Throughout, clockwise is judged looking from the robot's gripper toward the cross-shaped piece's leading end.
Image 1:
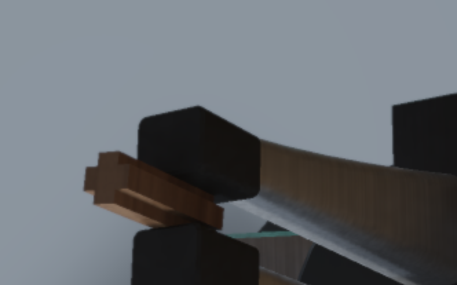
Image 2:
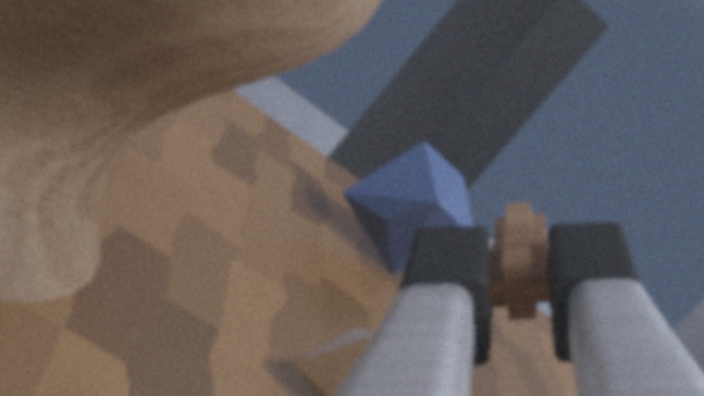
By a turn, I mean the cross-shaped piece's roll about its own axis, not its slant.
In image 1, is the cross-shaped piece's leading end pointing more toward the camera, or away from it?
Toward
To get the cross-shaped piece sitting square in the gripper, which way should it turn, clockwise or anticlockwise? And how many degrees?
5° clockwise
